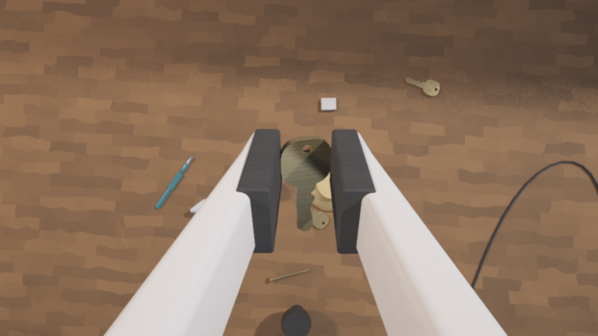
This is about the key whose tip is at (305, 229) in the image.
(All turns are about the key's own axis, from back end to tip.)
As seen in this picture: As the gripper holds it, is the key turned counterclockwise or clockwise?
Counterclockwise
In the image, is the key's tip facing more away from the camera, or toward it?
Away
